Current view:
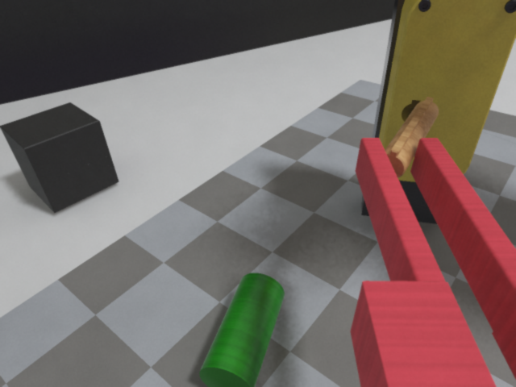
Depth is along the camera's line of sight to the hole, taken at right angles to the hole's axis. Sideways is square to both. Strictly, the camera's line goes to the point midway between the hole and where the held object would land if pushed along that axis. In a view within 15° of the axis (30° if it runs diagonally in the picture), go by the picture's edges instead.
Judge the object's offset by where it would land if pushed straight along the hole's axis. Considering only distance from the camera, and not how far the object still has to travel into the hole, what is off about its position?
It is too close to the camera

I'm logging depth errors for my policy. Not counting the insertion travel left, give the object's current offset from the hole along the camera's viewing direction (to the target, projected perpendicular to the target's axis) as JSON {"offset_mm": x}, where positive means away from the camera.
{"offset_mm": -11}

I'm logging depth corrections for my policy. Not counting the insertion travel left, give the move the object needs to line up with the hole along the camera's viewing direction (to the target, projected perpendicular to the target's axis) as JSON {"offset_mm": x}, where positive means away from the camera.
{"offset_mm": 11}

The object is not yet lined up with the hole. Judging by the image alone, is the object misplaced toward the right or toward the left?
Toward the right

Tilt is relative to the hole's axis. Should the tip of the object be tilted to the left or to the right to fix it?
The tip should be tilted to the left.

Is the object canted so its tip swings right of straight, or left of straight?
Right

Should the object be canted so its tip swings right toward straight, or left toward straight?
Left
